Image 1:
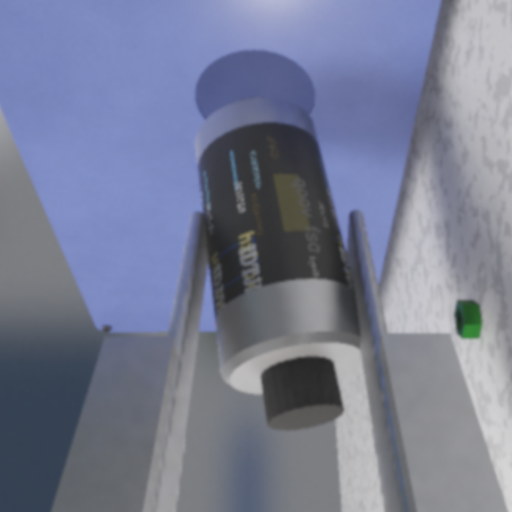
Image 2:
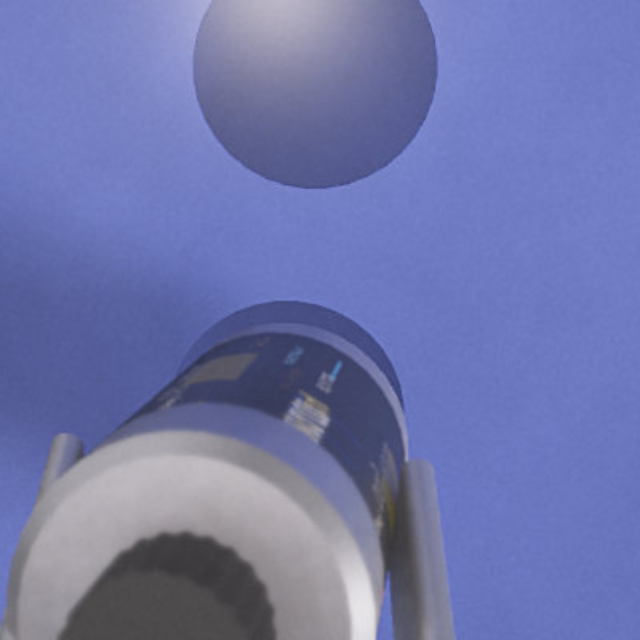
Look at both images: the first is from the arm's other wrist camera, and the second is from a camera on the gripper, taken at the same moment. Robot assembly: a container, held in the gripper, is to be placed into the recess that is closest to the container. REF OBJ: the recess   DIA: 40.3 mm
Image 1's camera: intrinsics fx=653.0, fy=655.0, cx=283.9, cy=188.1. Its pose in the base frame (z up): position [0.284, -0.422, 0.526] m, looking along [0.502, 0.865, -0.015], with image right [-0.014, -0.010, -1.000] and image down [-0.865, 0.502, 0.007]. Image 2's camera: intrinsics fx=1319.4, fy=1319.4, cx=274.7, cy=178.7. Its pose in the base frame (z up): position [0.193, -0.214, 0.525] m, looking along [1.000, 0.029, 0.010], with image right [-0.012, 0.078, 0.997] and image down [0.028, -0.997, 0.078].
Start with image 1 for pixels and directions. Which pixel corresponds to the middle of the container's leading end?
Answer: [254, 134]
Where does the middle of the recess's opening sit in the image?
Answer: [255, 98]
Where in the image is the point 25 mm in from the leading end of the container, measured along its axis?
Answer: [266, 198]
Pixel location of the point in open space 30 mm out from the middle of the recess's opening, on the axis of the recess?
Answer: [253, 164]
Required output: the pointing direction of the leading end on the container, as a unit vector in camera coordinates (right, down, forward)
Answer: [-0.16, -0.81, 0.56]
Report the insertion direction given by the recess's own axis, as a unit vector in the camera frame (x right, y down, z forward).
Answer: [-0.02, -0.76, 0.65]
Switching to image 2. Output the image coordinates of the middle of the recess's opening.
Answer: [286, 415]
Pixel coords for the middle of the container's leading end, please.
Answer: [287, 441]
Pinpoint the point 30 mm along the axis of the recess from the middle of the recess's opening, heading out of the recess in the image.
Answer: [287, 481]
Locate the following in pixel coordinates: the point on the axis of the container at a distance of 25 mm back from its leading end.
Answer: [263, 483]
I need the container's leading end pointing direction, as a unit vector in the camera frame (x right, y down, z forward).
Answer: [0.14, -0.04, 0.99]
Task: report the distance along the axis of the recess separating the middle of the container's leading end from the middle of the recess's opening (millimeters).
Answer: 16
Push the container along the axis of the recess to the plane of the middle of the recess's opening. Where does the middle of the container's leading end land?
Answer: [286, 409]
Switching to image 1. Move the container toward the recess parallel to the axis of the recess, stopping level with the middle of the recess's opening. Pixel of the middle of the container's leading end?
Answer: [255, 100]
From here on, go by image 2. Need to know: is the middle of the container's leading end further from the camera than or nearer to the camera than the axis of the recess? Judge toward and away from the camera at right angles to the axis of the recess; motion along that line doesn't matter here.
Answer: nearer
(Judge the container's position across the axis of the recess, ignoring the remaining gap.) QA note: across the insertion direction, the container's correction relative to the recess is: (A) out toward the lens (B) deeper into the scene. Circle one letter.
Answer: B
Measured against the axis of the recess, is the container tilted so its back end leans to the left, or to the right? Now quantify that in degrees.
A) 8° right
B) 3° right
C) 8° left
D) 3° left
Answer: C
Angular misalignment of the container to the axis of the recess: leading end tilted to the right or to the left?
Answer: right
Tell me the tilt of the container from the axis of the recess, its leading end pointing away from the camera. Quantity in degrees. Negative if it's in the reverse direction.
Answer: 6
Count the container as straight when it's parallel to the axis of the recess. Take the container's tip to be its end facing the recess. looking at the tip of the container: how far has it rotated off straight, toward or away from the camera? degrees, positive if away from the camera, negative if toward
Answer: +6°
